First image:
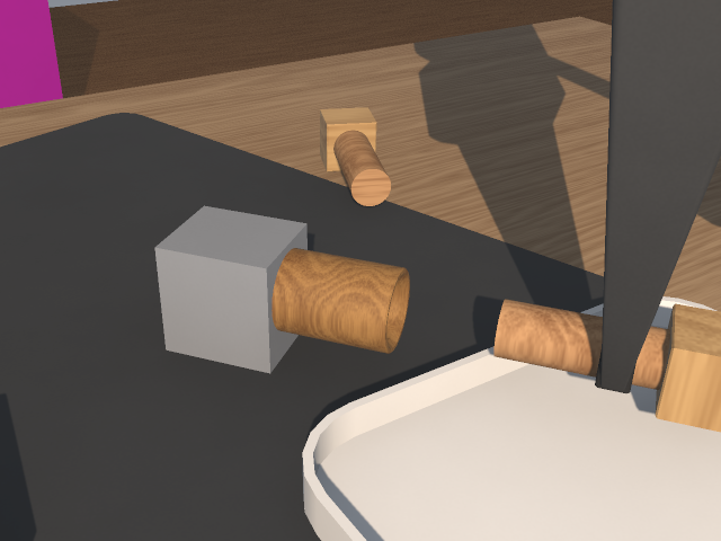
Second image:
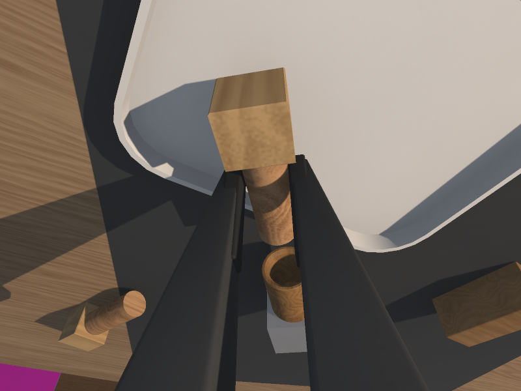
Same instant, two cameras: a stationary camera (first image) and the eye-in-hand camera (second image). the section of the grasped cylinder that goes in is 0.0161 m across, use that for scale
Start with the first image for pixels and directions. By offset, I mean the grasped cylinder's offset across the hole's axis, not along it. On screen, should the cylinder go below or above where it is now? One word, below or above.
below
